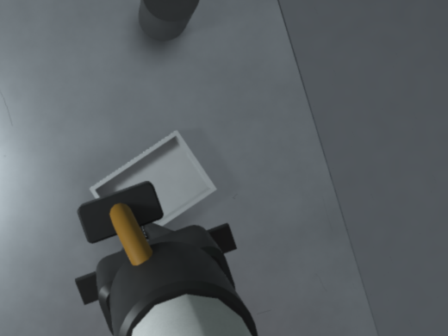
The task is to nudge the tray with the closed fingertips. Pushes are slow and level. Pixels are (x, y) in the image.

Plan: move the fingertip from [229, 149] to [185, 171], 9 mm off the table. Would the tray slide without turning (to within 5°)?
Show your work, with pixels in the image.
In the image, it goes mostly left.
The center of mass is at [152, 188].
The push's line passes through the center of mass.
Pushing left, through the center of mass, slides it with almost no turn.
Answer: Yes
